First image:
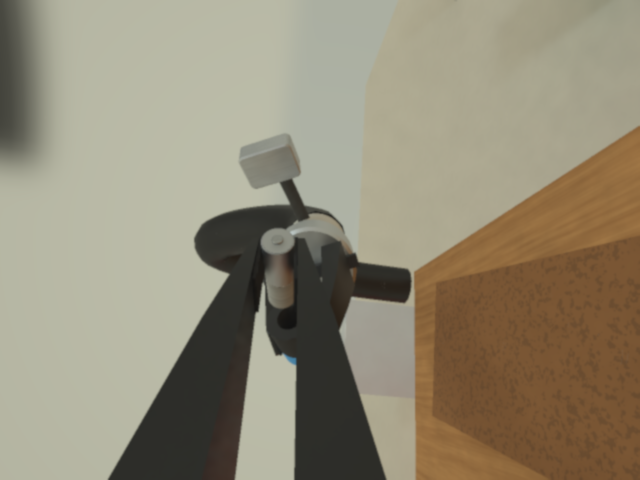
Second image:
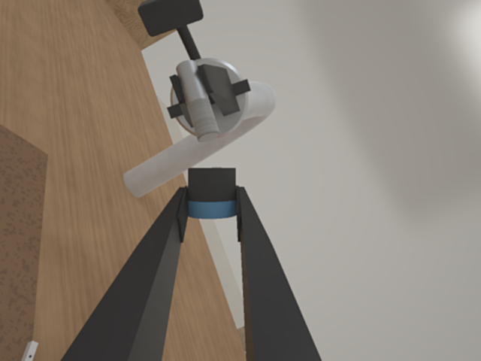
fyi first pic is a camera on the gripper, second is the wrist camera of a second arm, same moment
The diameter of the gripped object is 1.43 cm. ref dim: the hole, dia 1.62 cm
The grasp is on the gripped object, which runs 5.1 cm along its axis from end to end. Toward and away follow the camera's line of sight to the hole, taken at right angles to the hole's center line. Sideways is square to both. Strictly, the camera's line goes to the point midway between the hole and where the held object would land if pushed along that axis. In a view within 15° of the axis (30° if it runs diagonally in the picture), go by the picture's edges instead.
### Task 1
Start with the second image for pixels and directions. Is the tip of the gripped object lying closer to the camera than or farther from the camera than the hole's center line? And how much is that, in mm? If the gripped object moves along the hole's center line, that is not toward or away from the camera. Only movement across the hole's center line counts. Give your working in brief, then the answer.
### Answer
The second image: leading end at (208, 137), hole at (212, 167)
The first image: leading end at (281, 296), hole at (290, 317)
Let g be the gap along the axis, d the offset away from the second image's camera, and s the offset to the right in the second image
s ≈ -1.7 mm
In the second image it looks 18.6 mm out along the axis: 1.0 g - 0.02 d = 18.6
In the first image it looks 11.5 mm out along the axis: 0.65 g - 0.72 d + 0.22 s = 11.5
Solving: g = 18.6 mm, d = 0.3 mm
So: 0.3 mm farther

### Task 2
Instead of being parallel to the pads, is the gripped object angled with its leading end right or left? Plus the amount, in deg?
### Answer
0 degrees

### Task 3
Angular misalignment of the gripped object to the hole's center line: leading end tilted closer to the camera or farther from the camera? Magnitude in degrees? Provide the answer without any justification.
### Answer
14 degrees closer

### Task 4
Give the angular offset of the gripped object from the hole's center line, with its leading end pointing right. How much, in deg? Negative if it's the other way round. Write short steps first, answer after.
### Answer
Leading end at (208, 137)
50 mm back along its center line: (186, 66)
If it were straight, that would be at (208, 54)
The difference has a component of 22.6 px left
At about 1.62 px/mm, that's 22.6 / 1.62 = 14.0 mm
Its back end leans asin(14.0 / 50) = 16° that way, so its leading end points right
So: 16

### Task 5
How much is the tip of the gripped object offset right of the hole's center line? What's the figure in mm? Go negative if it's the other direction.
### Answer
-1.7
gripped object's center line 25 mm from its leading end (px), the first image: (280, 271)
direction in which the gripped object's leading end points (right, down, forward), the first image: [-0.04, 0.60, 0.80]
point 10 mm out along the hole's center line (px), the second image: (211, 151)
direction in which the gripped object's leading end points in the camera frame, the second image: [0.31, 0.93, -0.18]
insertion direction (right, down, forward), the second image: [0.01, 1.00, 0.03]
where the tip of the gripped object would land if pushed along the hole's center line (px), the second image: (209, 167)
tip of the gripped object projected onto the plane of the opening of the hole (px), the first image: (293, 316)
